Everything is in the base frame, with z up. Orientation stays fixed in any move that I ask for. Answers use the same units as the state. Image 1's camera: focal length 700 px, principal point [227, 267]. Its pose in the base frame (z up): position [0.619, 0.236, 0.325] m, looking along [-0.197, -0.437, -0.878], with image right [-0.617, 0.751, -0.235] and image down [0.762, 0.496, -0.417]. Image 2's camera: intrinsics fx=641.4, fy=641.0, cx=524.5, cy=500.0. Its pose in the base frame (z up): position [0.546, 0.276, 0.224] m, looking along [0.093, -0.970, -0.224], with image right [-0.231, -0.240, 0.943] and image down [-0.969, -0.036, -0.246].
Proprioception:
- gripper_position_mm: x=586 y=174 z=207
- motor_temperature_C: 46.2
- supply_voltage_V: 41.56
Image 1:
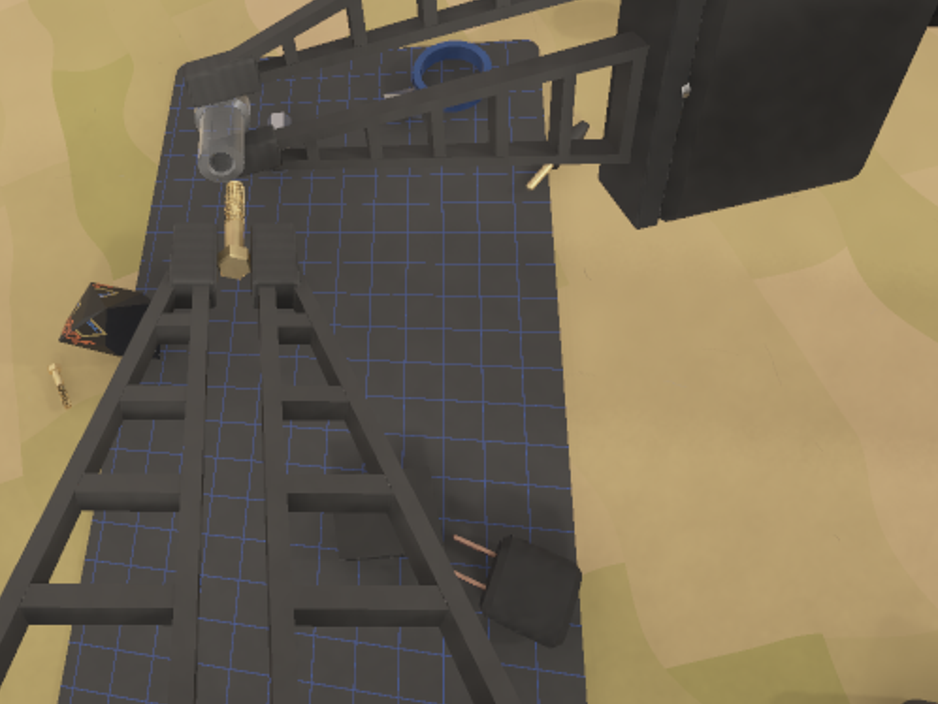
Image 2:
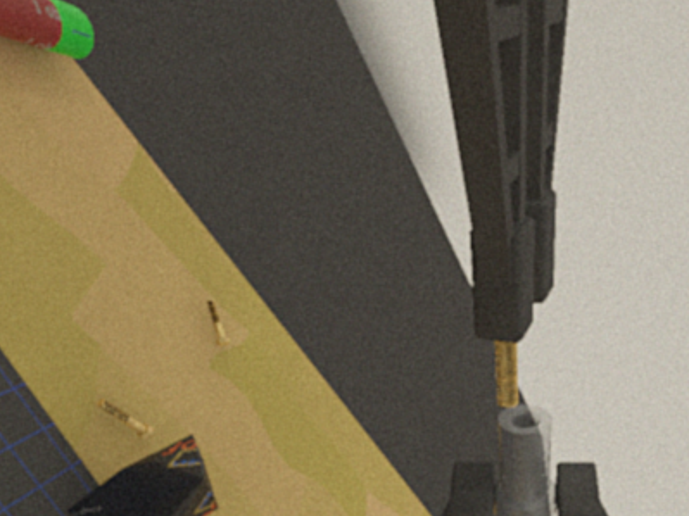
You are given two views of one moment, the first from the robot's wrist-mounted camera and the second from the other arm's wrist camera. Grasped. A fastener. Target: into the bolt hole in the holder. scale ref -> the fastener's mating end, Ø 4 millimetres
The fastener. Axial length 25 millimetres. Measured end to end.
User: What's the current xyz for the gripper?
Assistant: x=586 y=174 z=207
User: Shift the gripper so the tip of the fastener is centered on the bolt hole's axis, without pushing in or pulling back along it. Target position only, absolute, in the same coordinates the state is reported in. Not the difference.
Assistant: x=587 y=172 z=210
